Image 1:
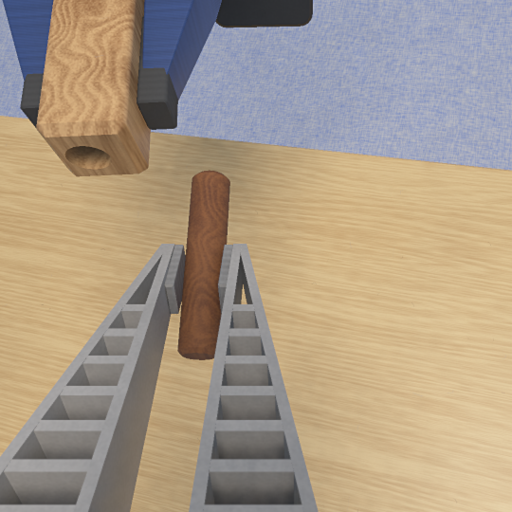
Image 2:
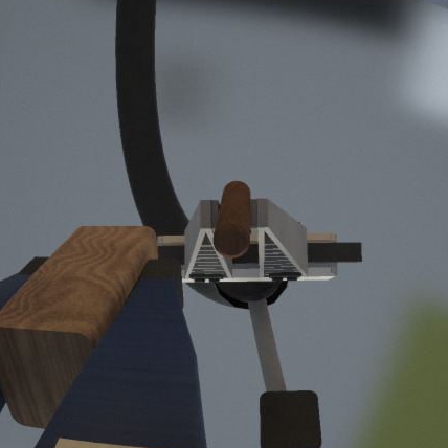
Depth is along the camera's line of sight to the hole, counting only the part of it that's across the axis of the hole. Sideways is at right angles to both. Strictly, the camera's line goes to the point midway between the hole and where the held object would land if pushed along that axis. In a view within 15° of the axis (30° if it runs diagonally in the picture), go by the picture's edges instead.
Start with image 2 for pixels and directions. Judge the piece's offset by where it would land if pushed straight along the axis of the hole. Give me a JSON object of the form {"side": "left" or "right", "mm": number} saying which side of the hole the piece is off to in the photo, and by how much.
{"side": "right", "mm": 27.4}
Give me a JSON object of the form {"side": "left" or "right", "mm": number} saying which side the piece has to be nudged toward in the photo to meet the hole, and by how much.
{"side": "left", "mm": 27.4}
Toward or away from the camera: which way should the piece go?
Away from the camera
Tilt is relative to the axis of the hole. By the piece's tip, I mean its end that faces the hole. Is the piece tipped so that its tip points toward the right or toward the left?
Its tip points toward the right.
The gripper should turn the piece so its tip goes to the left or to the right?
So the tip goes to the left.
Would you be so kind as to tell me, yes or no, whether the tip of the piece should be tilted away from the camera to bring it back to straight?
Yes
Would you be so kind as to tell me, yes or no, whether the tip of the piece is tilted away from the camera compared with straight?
No
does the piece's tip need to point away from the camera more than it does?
yes
